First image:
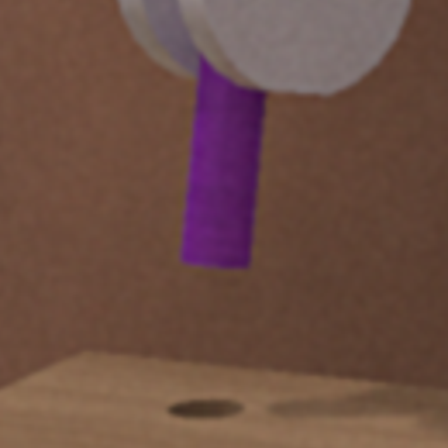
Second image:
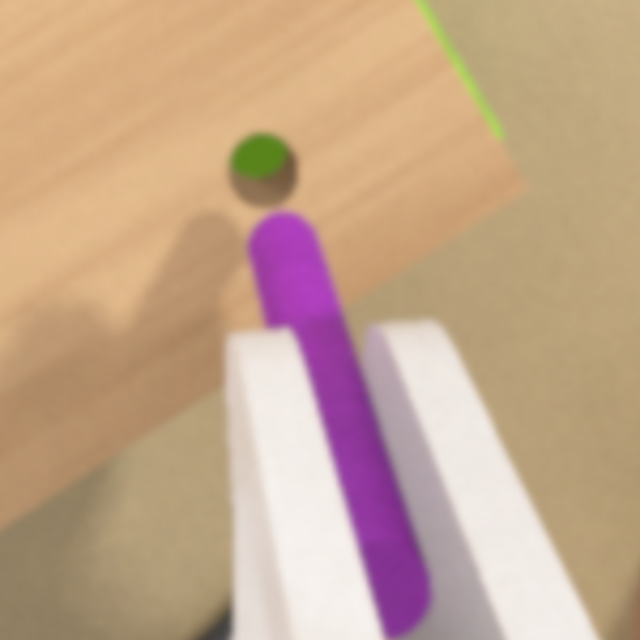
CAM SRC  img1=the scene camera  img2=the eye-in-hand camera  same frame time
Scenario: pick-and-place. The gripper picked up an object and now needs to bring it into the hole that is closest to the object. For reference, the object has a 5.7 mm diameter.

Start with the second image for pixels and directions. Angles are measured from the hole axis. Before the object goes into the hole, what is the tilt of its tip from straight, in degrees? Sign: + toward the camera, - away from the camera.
+11°
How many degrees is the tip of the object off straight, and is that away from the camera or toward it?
11°, toward the camera
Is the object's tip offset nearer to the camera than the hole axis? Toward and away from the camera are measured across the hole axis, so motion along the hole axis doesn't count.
no
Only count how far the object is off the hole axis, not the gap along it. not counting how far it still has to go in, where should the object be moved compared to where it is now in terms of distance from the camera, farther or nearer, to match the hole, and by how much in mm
nearer, 1.5 mm
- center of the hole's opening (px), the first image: x=206, y=408
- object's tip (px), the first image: x=215, y=264
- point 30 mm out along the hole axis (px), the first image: x=191, y=47
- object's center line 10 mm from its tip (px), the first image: x=226, y=142
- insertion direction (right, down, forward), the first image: [0.04, 0.99, 0.10]
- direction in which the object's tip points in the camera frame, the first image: [-0.10, 1.00, -0.03]
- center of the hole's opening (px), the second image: x=263, y=170
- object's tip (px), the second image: x=283, y=247
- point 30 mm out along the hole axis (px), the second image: x=314, y=340
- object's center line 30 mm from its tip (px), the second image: x=377, y=574
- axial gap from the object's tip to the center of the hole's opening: 11.8 mm
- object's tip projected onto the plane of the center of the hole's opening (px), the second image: x=266, y=189
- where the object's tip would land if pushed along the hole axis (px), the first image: x=220, y=405
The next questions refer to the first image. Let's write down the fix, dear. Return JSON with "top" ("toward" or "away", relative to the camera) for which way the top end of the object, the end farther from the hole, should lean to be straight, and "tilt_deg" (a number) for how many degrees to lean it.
{"top": "toward", "tilt_deg": 8}
